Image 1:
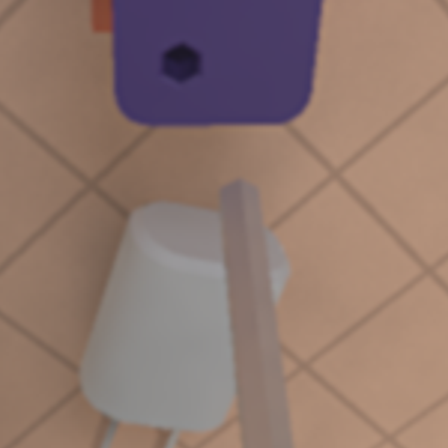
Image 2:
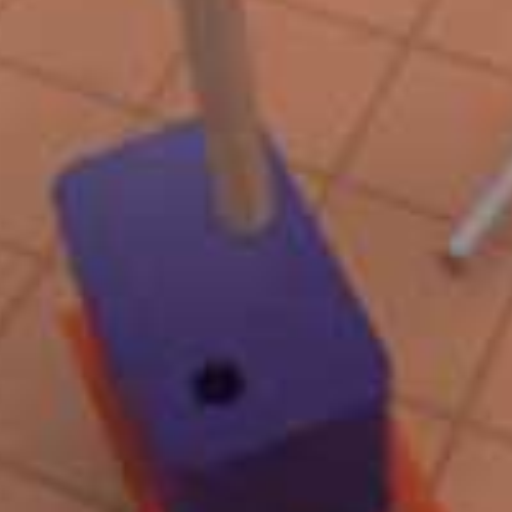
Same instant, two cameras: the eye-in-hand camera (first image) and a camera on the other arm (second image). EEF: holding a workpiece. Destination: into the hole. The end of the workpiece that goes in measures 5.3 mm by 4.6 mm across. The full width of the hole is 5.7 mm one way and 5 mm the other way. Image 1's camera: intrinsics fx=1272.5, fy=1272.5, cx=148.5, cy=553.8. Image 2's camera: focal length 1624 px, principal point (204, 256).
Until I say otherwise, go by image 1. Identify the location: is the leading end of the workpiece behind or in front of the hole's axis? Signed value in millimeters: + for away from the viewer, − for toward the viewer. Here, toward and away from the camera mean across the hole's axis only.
2.2
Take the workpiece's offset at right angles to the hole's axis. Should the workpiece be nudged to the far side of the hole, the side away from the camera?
No
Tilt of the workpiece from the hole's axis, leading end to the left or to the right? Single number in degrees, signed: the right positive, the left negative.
1
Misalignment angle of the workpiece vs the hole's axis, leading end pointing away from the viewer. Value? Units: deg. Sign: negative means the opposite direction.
1
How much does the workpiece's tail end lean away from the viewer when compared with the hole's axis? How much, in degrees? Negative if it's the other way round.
-1
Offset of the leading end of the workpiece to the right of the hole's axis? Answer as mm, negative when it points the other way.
5.1
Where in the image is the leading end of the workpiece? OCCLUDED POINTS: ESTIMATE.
(238, 196)
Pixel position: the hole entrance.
(181, 65)
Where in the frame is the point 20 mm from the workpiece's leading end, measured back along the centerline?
(250, 295)
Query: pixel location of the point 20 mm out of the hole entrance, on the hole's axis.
(189, 144)
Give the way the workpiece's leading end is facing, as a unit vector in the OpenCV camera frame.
[-0.01, -0.73, 0.68]
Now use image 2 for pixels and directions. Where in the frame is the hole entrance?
(218, 383)
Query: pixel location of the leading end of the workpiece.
(247, 214)
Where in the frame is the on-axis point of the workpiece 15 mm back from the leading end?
(228, 110)
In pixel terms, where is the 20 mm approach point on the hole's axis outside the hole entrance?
(199, 281)
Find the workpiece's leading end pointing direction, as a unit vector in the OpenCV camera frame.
[0.13, 0.57, 0.81]
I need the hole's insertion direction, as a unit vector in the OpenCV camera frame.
[0.10, 0.57, 0.82]
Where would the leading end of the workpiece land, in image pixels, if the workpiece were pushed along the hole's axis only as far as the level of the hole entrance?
(269, 375)
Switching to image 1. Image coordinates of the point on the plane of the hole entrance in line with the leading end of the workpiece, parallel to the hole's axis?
(220, 74)
